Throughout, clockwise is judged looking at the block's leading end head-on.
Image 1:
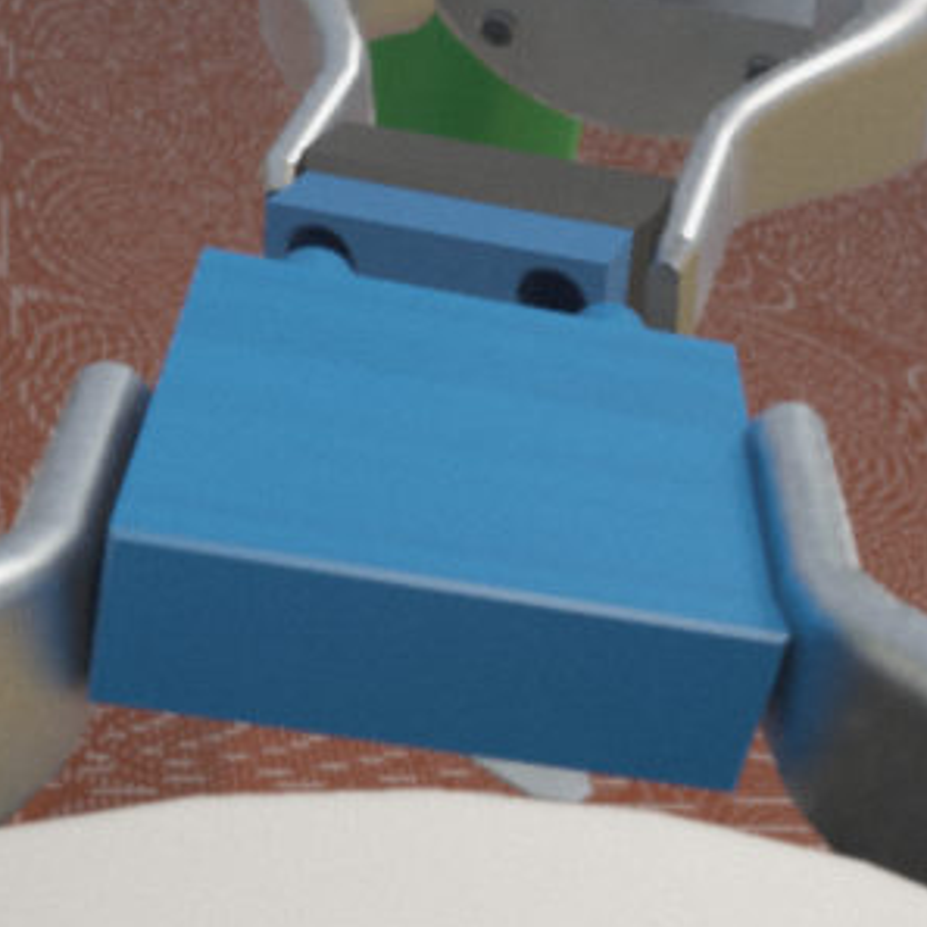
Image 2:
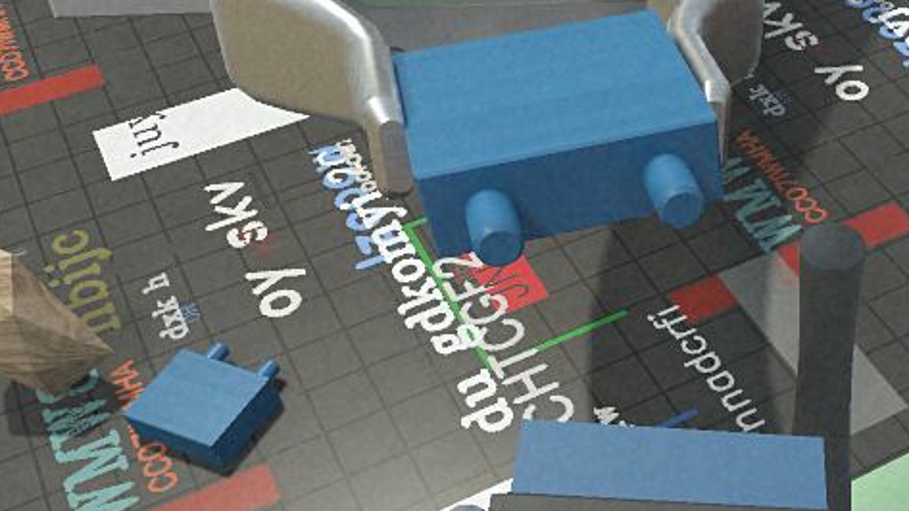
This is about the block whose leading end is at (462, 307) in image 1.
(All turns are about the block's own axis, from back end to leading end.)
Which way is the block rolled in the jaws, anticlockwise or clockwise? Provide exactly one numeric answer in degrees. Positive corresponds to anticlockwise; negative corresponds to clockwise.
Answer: 8
